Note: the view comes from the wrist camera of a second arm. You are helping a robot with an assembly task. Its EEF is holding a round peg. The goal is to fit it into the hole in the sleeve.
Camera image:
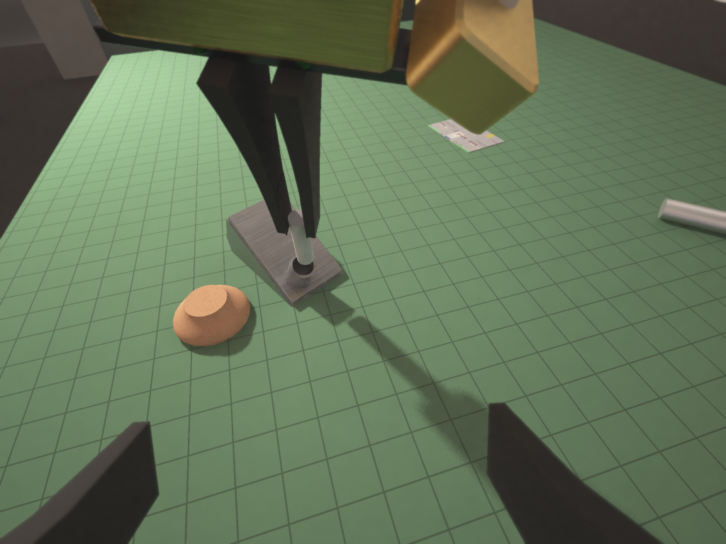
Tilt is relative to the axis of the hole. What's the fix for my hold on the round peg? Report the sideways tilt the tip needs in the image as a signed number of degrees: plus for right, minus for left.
-15°
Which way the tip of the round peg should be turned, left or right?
It should be turned to the left.
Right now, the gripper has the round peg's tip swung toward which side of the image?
Right
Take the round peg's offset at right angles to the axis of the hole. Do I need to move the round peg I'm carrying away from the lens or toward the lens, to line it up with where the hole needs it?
I need to move it toward the lens.
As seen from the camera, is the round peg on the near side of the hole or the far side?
far
